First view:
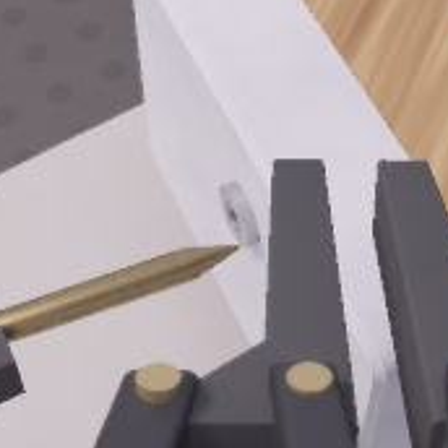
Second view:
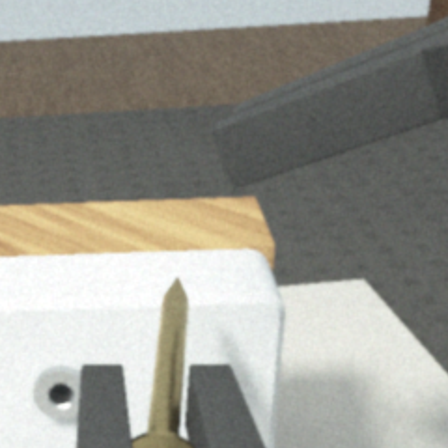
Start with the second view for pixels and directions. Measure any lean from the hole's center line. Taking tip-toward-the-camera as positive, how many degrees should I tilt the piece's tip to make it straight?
-7 degrees
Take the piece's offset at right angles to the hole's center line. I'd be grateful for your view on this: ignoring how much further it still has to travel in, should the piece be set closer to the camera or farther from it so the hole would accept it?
farther
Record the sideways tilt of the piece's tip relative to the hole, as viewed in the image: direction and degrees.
Right, 7°
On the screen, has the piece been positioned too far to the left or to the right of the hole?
It has been positioned too far to the right.
